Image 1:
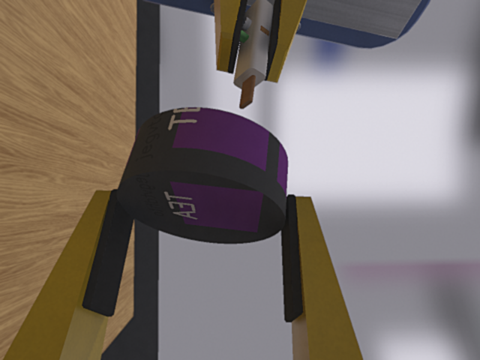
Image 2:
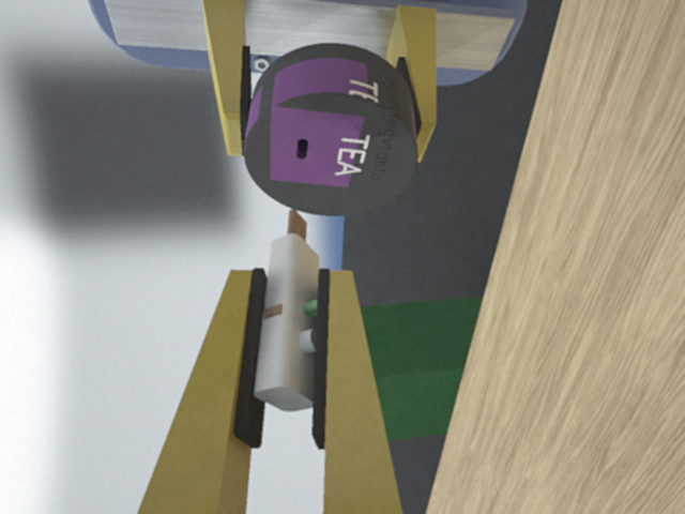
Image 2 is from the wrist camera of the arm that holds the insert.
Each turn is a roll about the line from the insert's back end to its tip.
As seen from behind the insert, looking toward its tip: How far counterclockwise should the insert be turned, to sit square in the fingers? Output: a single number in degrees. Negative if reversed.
-29
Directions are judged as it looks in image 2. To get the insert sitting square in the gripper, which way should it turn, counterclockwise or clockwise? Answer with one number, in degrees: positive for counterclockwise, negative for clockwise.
-29
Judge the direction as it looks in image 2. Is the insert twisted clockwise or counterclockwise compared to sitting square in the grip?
Counterclockwise
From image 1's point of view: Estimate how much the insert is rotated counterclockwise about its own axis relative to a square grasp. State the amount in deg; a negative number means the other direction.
-29
